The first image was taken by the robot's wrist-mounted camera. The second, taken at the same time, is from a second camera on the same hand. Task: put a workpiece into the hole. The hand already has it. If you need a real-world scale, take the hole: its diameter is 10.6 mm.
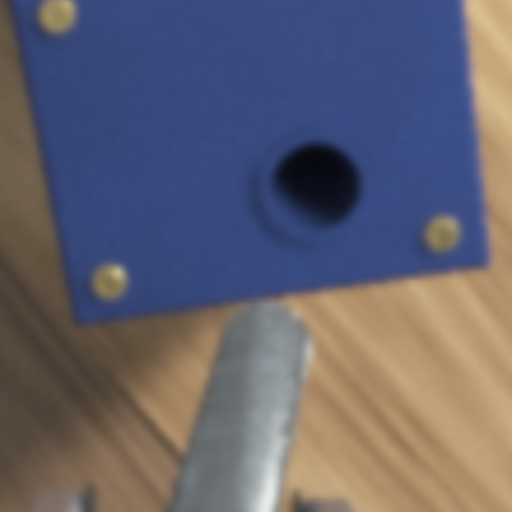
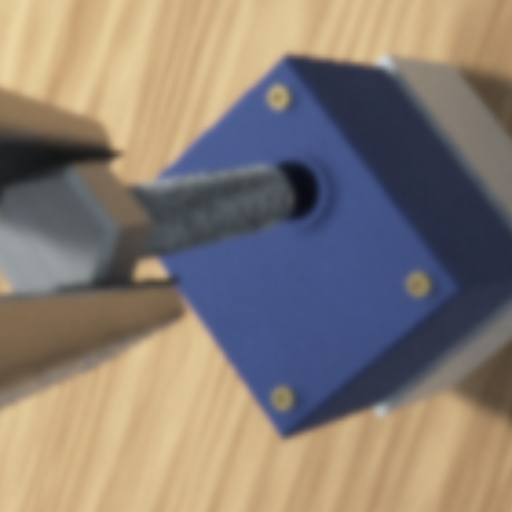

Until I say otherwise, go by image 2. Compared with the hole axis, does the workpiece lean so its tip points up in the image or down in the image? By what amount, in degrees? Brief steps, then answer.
Tip at [263, 197]
50 mm back along its center line: [106, 228]
If it were straight, that would be at [76, 207]
The difference has a component of 22.8 px down in the image
At about 8.22 px/mm, that's 22.8 / 8.22 = 2.8 mm
Its back end leans asin(2.8 / 50) = 3° that way, so its tip points up in the image
Answer: Up, 3°
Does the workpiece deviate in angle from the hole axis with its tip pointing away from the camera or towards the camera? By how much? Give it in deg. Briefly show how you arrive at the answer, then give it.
If it were straight, the workpiece would be seen about 27° from end-on
It's seen about 23° from end-on
Its back end leans 27 - 23 = 4° towards the camera, so its tip points away from the camera
Answer: Away, 4°
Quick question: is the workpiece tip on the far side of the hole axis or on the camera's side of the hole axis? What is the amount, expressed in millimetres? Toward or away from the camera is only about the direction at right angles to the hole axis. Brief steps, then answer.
Image 2: tip at [263, 197], hole at [292, 190]
Image 1: tip at [266, 342], hole at [315, 186]
Let g be the gap along the axis, d the offset away from image 2's camera, and s the offset downward in image 2
s ≈ 0.8 mm
In image 2 it looks 4.4 mm out along the axis: 0.44 g + 0.9 d = 4.4
In image 1 it looks 16.1 mm out along the axis: 0.28 g - 0.83 d - 0.47 s = 16.1
Solving: g = 29.9 mm, d = -9.7 mm
Answer: Camera's side, 9.7 mm
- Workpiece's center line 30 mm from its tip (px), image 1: [233, 470]
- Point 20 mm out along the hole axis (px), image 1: [316, 240]
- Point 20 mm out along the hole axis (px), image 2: [236, 193]
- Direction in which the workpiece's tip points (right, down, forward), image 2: [0.37, -0.08, 0.93]
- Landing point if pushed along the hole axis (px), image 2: [343, 193]
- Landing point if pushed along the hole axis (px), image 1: [270, 253]
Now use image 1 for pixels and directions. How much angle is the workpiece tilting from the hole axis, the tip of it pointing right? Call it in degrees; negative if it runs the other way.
+5
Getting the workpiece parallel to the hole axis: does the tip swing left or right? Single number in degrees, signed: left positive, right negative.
+5
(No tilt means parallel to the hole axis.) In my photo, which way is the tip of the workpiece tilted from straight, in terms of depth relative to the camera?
Toward the camera
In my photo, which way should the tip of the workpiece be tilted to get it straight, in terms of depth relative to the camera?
Away from the camera
